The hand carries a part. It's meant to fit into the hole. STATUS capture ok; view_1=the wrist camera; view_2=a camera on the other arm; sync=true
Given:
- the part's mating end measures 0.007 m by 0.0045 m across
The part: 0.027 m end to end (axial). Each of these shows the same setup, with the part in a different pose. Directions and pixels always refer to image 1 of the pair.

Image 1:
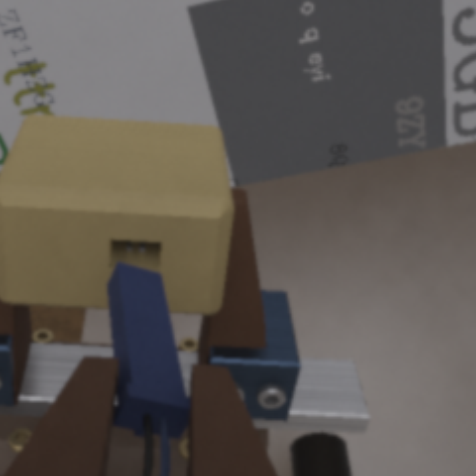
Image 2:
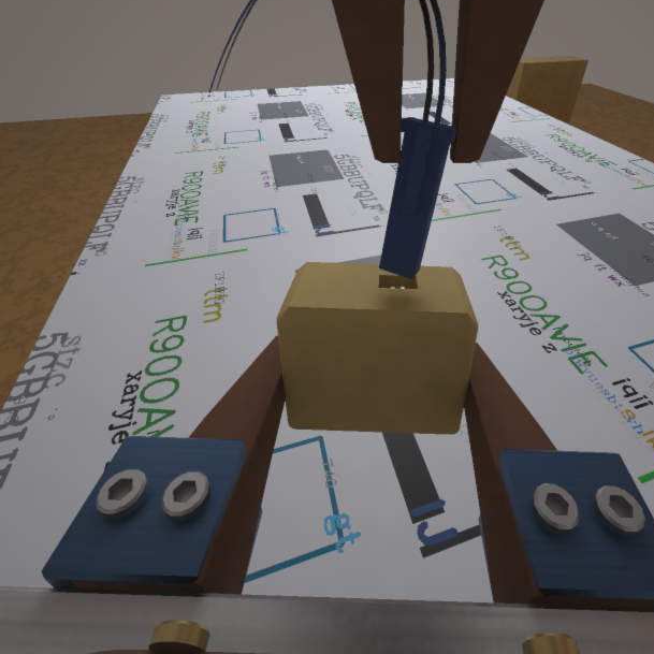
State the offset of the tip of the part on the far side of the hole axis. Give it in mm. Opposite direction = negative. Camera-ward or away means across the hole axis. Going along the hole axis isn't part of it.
1.7
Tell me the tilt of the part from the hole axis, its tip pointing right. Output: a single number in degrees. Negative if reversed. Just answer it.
-8
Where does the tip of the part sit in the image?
(133, 277)
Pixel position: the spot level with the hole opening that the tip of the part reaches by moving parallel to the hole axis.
(134, 264)
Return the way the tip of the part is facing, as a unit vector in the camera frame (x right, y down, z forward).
[-0.12, -0.50, 0.86]

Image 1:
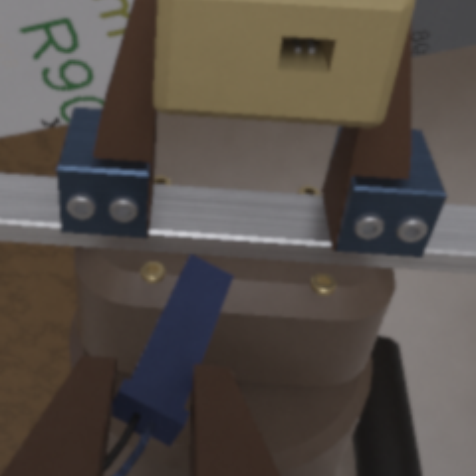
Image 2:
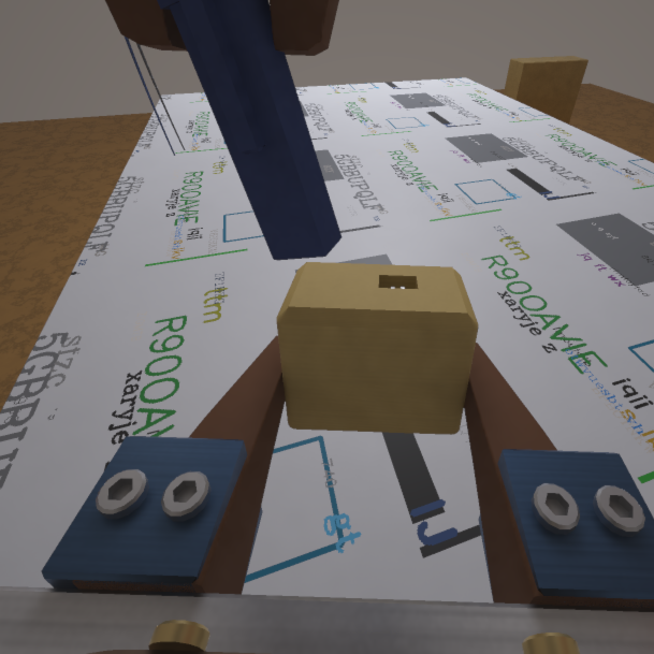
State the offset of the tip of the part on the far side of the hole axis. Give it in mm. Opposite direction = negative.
23.6
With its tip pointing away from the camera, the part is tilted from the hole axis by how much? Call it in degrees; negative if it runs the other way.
3
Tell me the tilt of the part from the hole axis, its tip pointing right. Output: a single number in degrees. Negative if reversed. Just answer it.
15
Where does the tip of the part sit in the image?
(207, 273)
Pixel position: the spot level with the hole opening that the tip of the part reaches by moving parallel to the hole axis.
(207, 198)
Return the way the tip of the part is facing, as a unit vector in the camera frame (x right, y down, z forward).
[0.32, -0.54, 0.78]

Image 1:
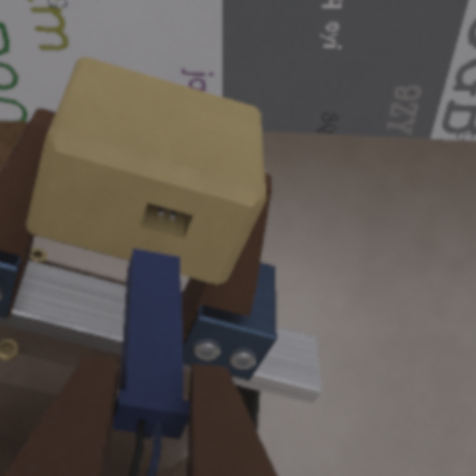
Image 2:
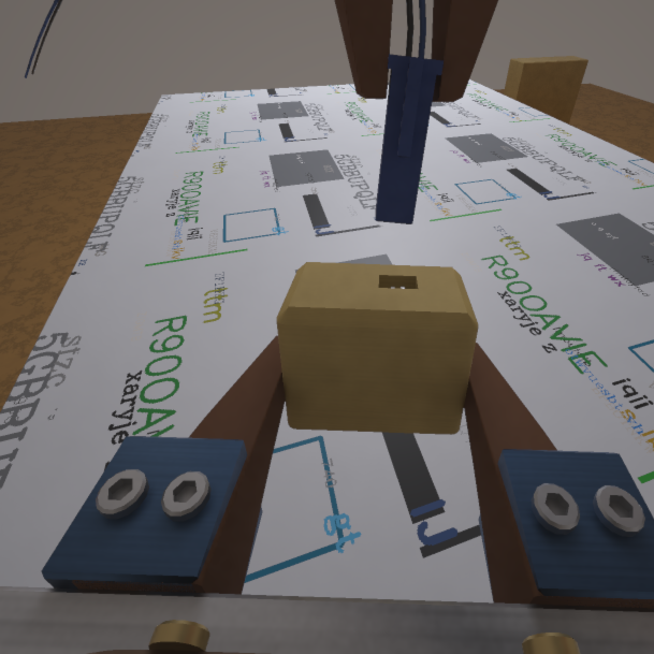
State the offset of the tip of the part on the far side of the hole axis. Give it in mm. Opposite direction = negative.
-2.1
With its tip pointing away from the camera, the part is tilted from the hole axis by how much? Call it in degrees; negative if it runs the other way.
-1
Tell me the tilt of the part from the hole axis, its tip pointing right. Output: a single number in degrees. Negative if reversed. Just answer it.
-4
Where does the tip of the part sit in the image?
(153, 261)
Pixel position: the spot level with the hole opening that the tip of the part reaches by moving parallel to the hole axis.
(160, 209)
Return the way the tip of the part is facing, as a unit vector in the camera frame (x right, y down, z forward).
[0.01, -0.62, 0.79]
